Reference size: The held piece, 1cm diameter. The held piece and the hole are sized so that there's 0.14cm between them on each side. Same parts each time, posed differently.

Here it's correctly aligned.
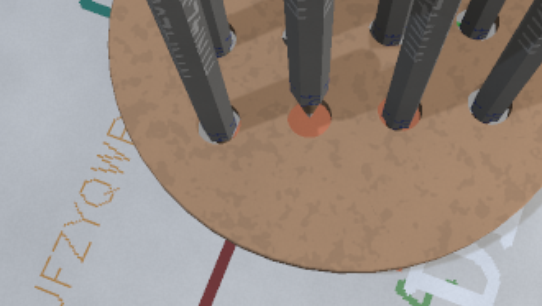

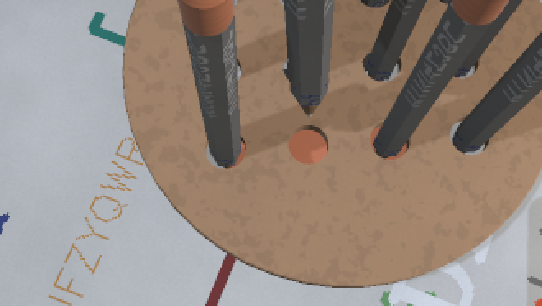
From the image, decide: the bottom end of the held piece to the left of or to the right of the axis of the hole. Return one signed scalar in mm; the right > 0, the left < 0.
-1.8
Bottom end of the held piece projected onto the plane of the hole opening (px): (303,138)
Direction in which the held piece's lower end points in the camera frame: [0.00, 0.28, 0.96]

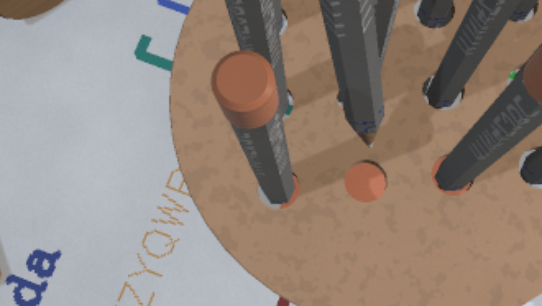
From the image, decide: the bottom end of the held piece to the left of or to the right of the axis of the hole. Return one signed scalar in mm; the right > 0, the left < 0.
0.4
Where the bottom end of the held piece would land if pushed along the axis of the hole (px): (366,156)
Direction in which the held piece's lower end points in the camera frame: [0.13, 0.35, 0.93]

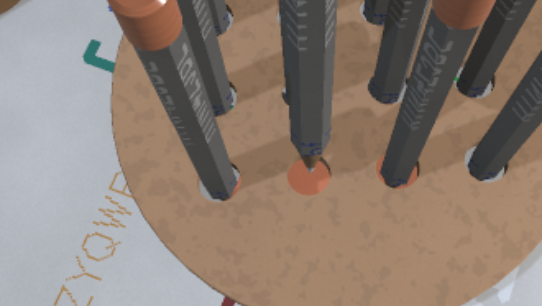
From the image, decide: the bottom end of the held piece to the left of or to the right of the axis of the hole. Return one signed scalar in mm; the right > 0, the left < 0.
0.5
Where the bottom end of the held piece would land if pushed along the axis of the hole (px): (310,179)
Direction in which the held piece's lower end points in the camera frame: [0.00, 0.40, 0.92]

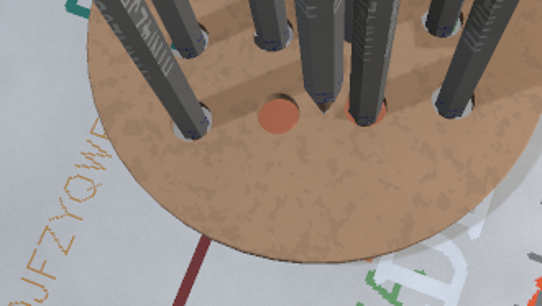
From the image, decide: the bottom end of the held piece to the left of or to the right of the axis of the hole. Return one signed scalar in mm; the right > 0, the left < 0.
13.4
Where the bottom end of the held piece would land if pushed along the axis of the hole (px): (325,121)
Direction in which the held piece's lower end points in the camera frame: [0.03, 0.27, 0.96]

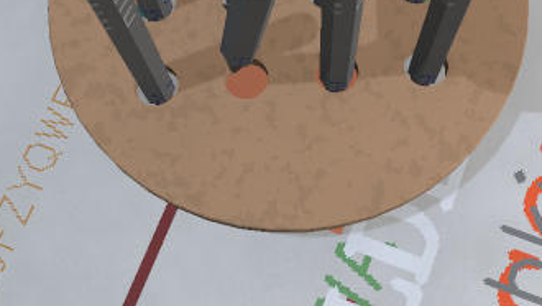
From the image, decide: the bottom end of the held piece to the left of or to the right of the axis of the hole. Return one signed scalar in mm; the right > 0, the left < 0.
-3.3
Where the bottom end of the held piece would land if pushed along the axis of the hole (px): (233,74)
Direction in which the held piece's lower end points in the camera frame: [-0.17, 0.18, 0.97]
